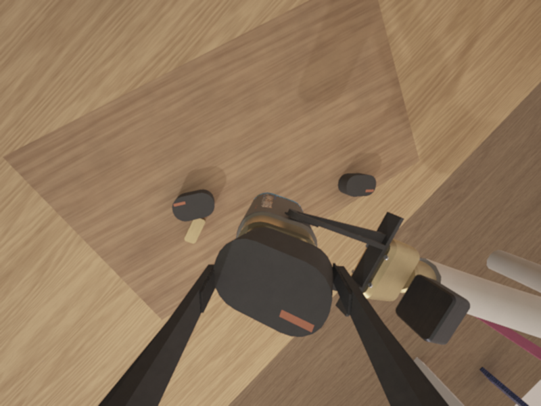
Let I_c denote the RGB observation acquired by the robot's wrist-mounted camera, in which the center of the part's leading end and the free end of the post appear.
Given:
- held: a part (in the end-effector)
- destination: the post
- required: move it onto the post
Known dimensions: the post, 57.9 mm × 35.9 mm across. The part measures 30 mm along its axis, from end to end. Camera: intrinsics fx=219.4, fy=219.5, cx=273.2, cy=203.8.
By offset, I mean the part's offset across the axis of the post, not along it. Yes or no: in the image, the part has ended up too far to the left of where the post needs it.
No
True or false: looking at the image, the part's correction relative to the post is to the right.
False
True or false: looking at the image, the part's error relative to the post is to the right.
True
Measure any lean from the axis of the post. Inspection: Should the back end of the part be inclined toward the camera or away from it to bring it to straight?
The back end should be inclined 6° away from the camera.
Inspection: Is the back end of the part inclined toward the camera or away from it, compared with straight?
The back end is inclined 6° toward the camera.
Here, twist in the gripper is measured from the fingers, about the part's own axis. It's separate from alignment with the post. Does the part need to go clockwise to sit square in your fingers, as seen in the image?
No
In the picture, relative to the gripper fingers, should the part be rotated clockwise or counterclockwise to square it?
It should be rotated counterclockwise.
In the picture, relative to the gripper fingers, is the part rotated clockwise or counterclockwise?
It's rotated clockwise.
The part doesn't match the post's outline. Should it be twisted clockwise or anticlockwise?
clockwise
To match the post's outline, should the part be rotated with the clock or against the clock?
with
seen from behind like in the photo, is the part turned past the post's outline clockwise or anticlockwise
anticlockwise
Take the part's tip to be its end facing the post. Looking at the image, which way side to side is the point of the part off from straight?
Right
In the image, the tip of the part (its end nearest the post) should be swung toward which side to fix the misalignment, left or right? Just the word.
left
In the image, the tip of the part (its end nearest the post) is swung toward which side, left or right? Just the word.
right
